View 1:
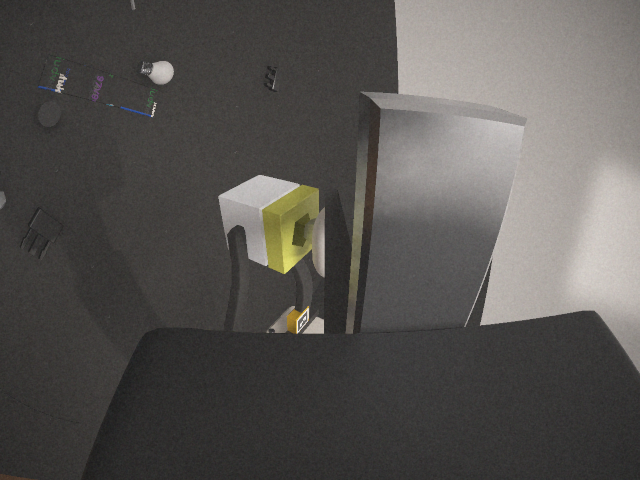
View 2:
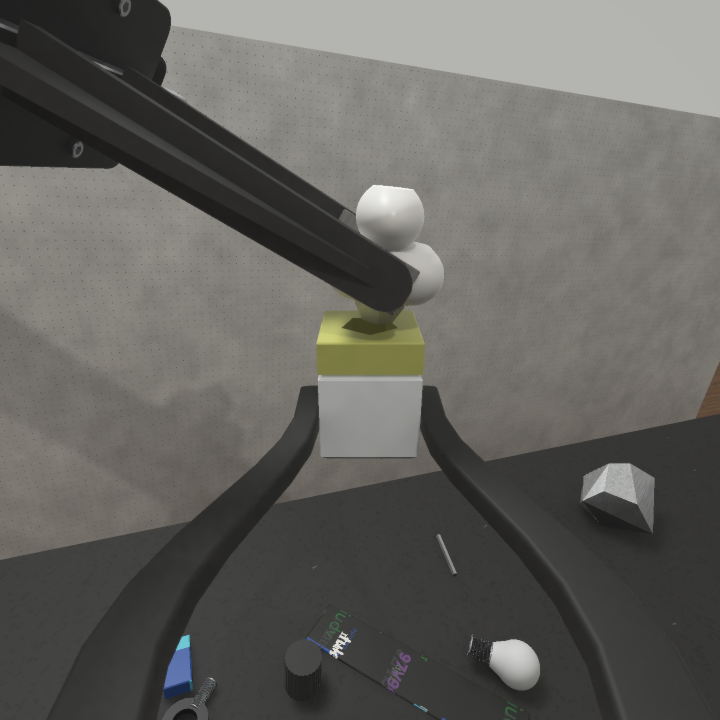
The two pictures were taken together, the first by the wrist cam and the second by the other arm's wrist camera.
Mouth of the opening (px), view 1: (302, 230)
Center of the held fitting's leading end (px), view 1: (308, 229)
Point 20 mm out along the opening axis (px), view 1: (343, 244)
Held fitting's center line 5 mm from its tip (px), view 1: (318, 232)
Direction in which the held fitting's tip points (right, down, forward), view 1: [-0.90, -0.23, 0.36]
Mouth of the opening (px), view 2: (369, 325)
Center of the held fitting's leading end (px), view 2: (377, 319)
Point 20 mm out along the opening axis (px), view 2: (370, 253)
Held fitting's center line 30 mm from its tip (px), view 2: (390, 209)
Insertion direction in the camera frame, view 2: [0.00, 0.92, 0.39]
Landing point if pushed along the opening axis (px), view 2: (377, 324)
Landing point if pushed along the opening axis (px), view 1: (305, 228)
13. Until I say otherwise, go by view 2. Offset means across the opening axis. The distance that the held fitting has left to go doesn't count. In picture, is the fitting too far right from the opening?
Yes
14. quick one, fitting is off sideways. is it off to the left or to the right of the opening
to the right
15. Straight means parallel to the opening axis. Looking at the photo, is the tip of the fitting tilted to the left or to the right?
To the left.
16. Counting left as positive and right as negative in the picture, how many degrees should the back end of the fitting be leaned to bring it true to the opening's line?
6°
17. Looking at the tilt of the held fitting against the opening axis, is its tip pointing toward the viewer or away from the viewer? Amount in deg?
Toward, 1°
